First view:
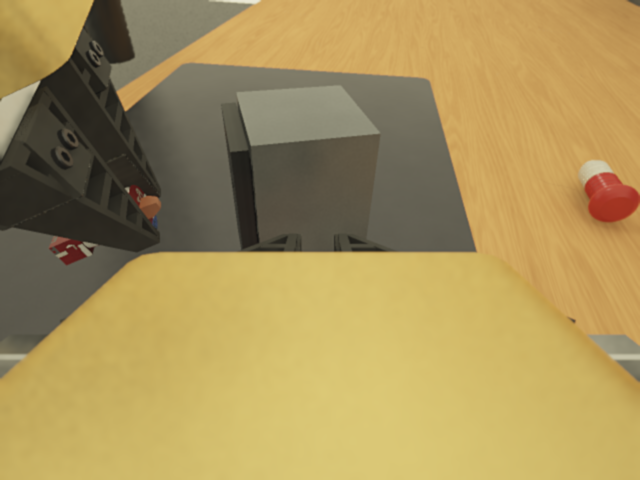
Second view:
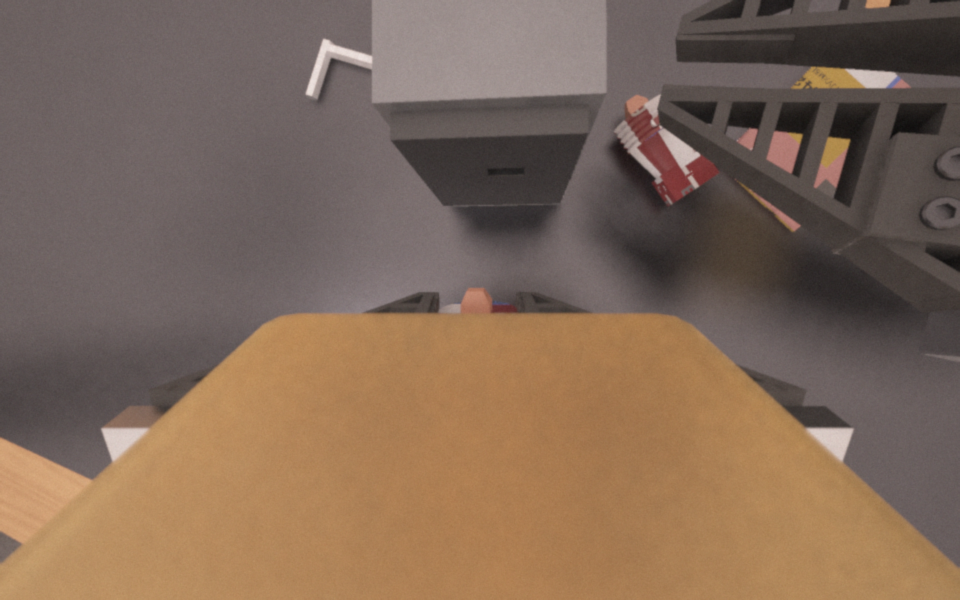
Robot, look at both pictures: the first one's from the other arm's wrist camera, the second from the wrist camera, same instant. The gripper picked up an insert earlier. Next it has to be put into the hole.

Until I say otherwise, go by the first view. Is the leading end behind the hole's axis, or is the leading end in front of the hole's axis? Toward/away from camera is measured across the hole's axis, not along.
behind
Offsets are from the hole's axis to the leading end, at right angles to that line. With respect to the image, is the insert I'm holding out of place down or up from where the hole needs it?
down
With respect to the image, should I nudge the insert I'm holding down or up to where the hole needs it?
up
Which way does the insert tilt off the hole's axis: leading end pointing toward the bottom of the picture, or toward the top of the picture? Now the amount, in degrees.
16 degrees up
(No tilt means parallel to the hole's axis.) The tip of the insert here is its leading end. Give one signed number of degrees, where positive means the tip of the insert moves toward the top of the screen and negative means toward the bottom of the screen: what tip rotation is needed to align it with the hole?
-16
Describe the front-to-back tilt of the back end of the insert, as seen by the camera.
Leaning away from the camera
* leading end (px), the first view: (158, 202)
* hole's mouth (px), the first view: (233, 190)
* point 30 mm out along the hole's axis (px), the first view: (143, 200)
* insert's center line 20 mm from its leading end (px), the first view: (107, 224)
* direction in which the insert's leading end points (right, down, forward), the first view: [0.92, -0.39, 0.01]
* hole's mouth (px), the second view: (505, 172)
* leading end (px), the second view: (475, 289)
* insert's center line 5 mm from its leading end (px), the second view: (476, 308)
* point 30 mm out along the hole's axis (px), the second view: (505, 301)
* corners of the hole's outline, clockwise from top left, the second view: (487, 168), (523, 167), (523, 175), (489, 176)
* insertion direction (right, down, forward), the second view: [0.00, -1.00, 0.00]
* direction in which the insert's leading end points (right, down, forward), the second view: [-0.05, -0.95, -0.31]
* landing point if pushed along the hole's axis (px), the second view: (475, 180)
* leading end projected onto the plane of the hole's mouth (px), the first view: (233, 193)
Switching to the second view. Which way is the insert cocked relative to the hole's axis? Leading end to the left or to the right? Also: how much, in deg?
3 degrees left
